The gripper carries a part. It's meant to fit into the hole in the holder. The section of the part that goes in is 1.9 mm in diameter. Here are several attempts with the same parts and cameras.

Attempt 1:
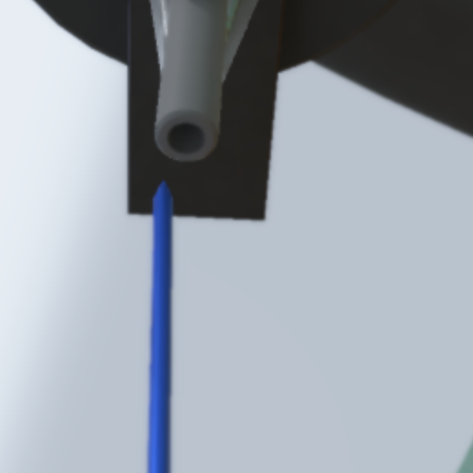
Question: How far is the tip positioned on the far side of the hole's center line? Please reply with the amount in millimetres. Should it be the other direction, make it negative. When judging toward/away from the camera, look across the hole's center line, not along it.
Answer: 3
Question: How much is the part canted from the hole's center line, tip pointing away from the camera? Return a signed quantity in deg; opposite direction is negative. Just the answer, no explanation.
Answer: 4
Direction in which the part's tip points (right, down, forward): [0.04, -0.77, 0.63]

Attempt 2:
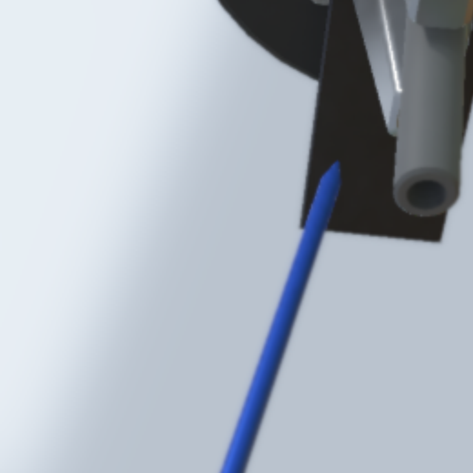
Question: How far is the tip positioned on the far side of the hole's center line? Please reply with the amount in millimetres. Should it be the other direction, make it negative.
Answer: -4
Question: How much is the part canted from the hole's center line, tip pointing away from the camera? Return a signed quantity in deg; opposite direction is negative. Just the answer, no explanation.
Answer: 2
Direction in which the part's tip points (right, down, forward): [0.31, -0.79, 0.53]

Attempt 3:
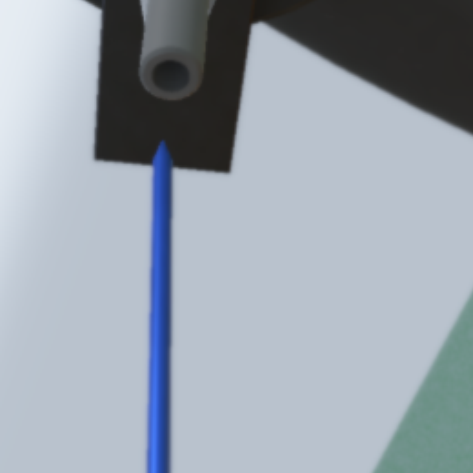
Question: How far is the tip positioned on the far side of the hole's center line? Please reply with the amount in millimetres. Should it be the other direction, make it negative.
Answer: 2
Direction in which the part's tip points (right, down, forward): [0.03, -0.83, 0.56]

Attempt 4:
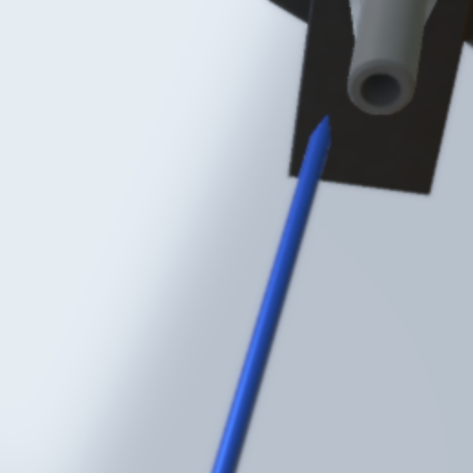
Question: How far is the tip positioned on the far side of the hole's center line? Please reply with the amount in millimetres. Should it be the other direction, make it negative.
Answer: -1
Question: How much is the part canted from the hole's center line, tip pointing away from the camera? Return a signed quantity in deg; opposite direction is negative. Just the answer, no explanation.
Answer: -6
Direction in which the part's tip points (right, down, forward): [0.28, -0.84, 0.45]

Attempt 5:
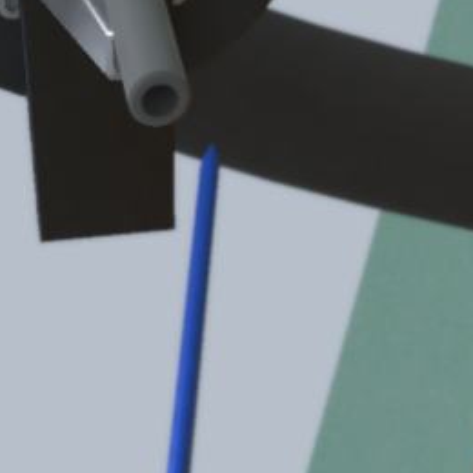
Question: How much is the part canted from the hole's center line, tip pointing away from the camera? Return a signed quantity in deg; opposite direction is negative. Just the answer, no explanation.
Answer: -2
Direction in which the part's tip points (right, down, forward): [0.11, -0.82, 0.56]

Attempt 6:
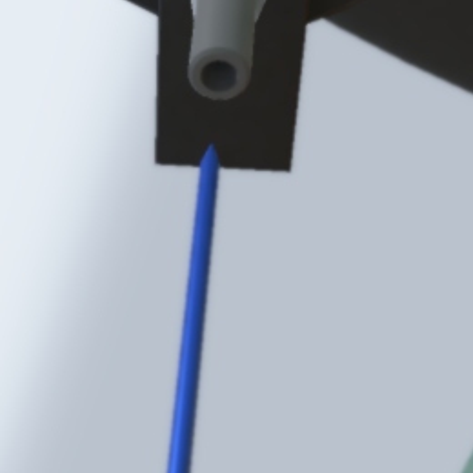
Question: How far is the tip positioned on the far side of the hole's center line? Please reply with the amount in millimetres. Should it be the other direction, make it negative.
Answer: 0
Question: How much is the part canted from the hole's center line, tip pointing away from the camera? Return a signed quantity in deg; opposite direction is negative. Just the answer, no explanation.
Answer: 0
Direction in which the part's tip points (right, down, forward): [0.11, -0.82, 0.56]

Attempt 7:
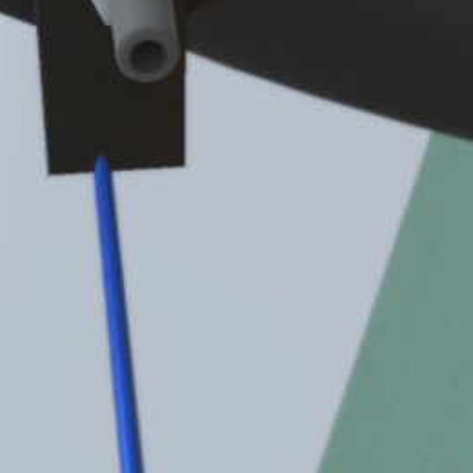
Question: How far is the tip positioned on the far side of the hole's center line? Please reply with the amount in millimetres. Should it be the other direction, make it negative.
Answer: 4
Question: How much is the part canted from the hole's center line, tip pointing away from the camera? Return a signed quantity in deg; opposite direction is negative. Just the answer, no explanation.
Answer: 0
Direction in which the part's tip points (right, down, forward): [-0.07, -0.81, 0.58]

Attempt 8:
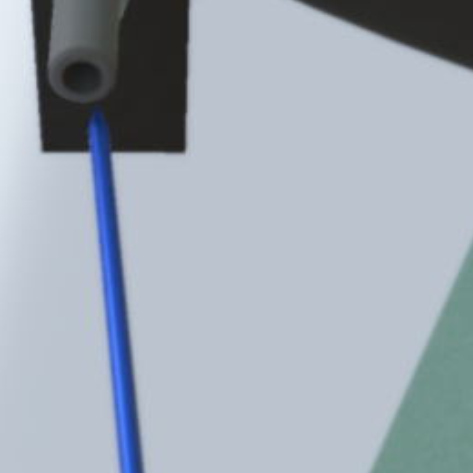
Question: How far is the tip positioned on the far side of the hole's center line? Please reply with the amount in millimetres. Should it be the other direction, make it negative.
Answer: 3
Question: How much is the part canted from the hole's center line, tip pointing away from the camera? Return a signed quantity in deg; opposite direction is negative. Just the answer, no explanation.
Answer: -2
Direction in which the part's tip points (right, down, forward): [-0.08, -0.87, 0.49]
